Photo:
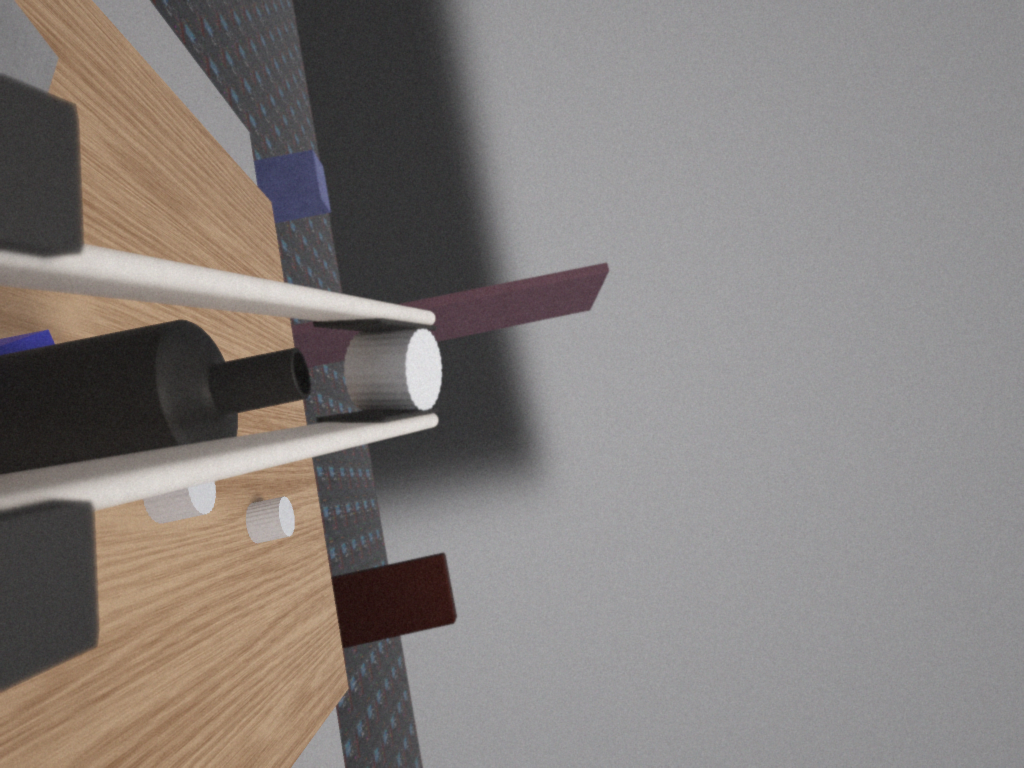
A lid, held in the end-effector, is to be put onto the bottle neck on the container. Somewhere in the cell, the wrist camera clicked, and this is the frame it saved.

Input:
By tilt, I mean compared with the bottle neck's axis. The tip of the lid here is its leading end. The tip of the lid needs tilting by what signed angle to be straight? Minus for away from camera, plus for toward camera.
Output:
+20°

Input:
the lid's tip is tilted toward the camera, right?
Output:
no

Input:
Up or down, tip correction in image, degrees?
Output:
Down 9°

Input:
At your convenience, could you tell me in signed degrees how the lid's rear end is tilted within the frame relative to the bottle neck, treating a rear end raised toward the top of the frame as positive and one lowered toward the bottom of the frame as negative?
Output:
-9°

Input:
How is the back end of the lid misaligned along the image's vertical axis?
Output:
Tilted down

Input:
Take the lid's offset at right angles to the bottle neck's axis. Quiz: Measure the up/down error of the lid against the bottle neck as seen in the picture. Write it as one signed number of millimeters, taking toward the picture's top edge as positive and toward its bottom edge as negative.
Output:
-2 mm

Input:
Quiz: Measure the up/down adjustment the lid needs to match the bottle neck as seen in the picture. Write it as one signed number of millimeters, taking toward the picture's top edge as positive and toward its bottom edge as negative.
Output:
+2 mm

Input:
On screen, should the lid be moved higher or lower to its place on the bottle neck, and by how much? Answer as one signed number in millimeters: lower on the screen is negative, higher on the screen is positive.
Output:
+2 mm

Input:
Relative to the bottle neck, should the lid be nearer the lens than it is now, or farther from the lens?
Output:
Nearer

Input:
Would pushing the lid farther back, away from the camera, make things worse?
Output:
Yes

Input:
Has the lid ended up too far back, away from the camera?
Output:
Yes
